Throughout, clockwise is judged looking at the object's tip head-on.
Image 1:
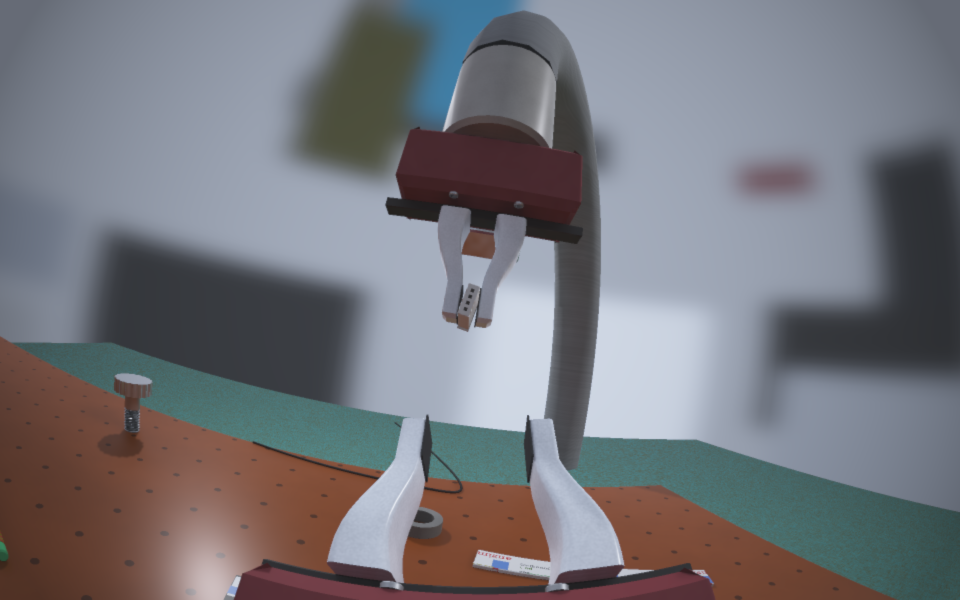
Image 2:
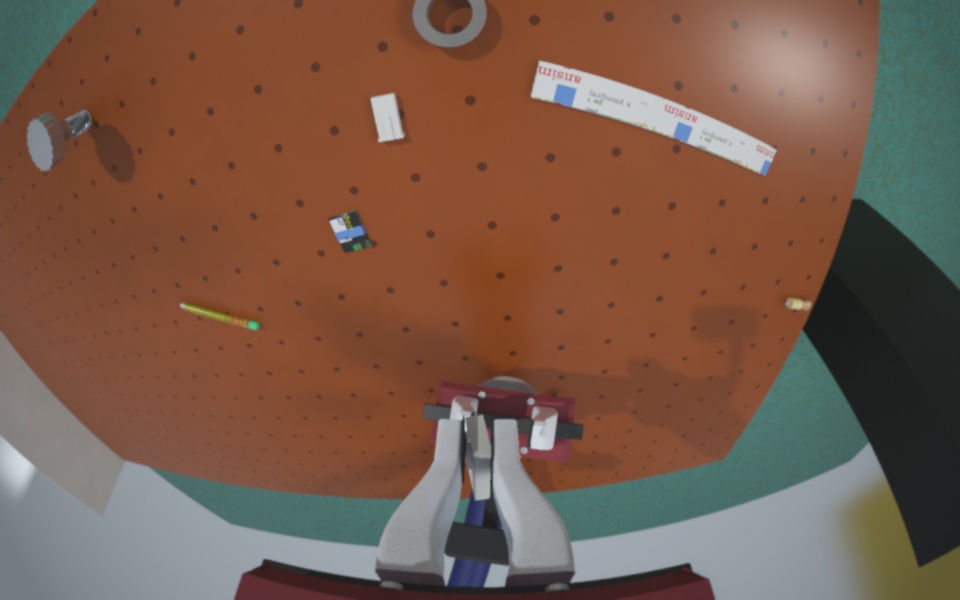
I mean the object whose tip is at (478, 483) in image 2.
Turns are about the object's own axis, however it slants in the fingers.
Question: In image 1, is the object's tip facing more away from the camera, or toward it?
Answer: toward
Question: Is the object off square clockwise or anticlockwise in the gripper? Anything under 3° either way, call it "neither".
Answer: clockwise
